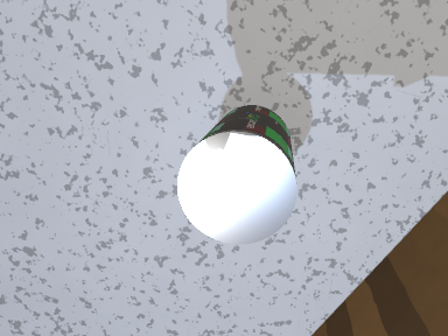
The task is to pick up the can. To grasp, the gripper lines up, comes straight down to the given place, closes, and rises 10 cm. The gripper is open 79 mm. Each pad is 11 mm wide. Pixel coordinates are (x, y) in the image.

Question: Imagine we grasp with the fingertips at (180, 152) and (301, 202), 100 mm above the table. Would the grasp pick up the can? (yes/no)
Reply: yes
